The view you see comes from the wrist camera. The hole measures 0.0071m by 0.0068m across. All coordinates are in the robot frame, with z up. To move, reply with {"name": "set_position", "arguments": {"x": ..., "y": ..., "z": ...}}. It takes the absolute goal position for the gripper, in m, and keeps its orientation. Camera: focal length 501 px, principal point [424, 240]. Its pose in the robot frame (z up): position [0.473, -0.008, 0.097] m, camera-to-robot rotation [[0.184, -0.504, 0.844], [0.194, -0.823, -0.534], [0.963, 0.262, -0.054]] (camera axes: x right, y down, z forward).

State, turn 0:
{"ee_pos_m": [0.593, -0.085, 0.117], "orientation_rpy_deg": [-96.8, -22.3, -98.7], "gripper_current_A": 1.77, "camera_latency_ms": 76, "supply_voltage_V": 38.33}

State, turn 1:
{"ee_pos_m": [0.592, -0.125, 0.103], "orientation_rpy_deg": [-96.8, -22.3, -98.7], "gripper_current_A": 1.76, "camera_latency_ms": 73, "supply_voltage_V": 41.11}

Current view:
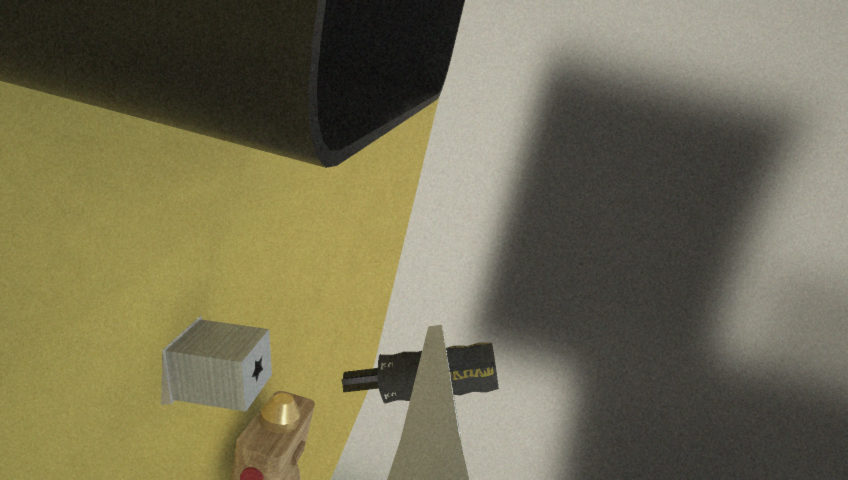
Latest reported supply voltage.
41.11 V
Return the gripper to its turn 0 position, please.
{"name": "set_position", "arguments": {"x": 0.593, "y": -0.085, "z": 0.117}}
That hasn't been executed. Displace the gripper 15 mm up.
{"name": "set_position", "arguments": {"x": 0.592, "y": -0.125, "z": 0.118}}
